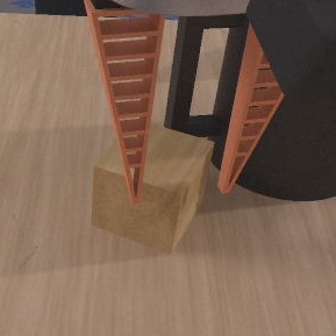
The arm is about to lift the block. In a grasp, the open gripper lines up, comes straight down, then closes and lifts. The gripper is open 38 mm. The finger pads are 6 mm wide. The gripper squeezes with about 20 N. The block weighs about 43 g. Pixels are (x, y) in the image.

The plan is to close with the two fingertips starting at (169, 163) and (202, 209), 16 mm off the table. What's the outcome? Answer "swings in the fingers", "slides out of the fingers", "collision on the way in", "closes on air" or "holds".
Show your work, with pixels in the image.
Way in: a finger hits the block at (169, 130).
Answer: collision on the way in
